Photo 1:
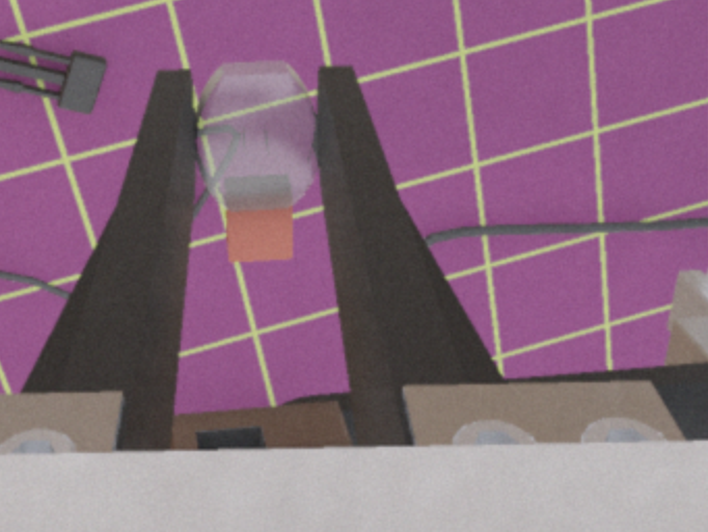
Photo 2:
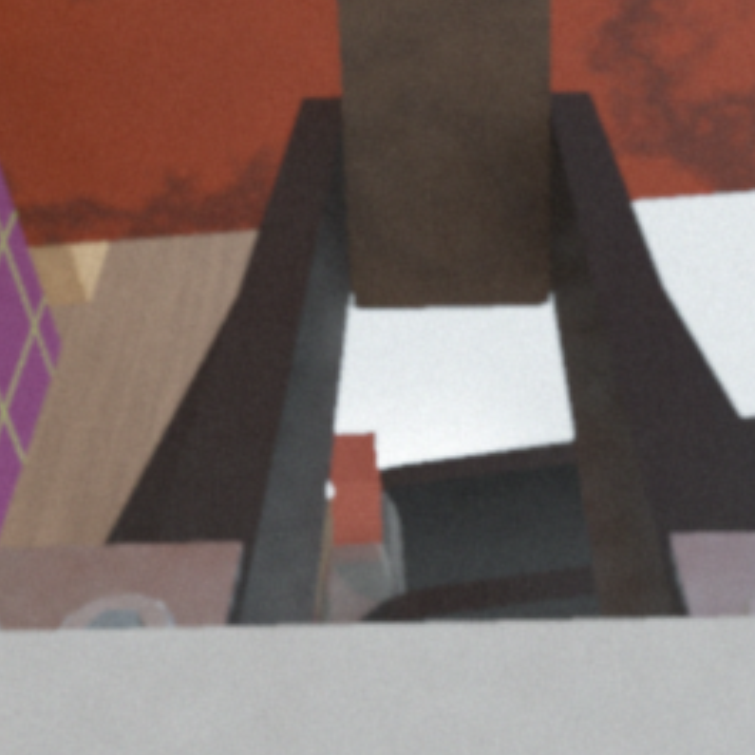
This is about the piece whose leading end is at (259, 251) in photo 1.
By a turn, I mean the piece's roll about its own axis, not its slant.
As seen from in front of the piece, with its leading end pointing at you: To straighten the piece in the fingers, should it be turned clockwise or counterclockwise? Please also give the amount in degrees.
4° counterclockwise
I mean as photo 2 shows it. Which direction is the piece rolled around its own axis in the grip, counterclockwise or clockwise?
clockwise
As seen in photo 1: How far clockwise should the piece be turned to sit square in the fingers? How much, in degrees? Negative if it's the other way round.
4
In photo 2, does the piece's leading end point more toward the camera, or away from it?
toward
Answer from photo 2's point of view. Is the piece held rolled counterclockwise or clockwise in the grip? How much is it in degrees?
4° clockwise
